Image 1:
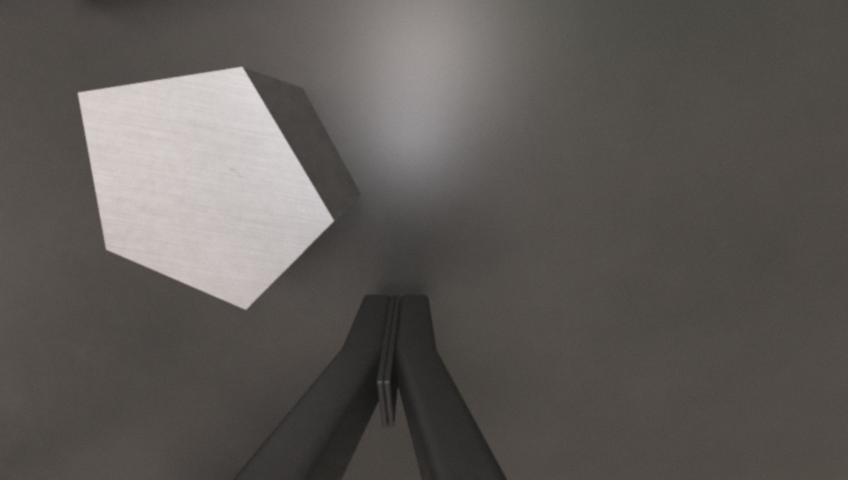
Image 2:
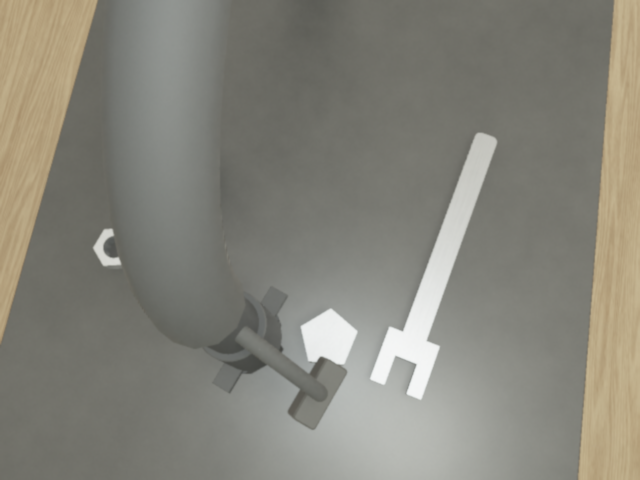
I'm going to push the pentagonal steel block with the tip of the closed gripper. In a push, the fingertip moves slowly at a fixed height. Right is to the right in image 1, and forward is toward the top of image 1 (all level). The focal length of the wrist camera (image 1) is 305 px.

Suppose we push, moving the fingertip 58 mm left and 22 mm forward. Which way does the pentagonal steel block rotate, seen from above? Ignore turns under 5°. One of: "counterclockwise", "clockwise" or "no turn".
clockwise

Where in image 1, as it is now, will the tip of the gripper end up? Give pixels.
(204, 250)

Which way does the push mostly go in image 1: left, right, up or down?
left
